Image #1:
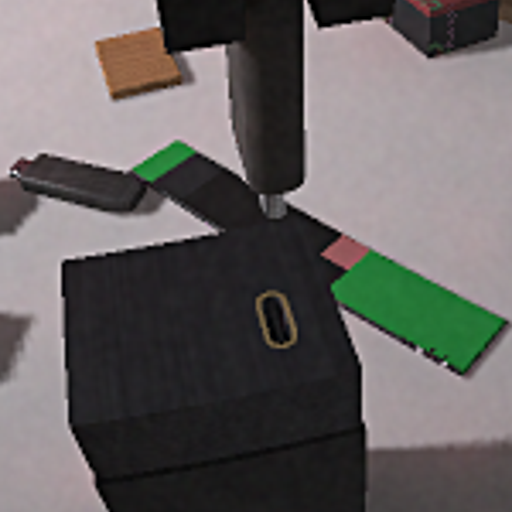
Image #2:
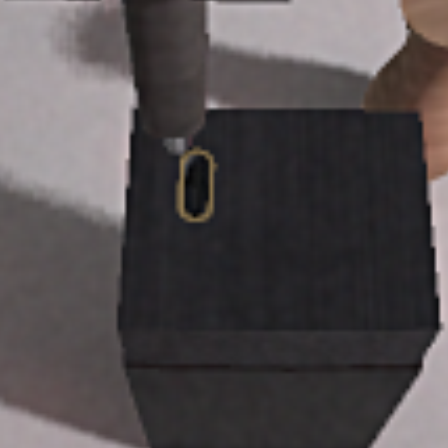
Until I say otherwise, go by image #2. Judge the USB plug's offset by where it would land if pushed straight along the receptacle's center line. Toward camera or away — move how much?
2.7 mm away from the camera.

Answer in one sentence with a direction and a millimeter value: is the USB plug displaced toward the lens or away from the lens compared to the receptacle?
It is displaced 2.7 mm toward the lens.

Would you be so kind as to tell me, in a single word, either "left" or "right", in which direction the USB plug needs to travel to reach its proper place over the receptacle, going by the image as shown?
right

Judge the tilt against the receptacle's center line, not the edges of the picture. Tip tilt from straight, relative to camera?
5° toward the camera.

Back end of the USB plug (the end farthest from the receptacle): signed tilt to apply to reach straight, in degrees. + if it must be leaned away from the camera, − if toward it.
-5°
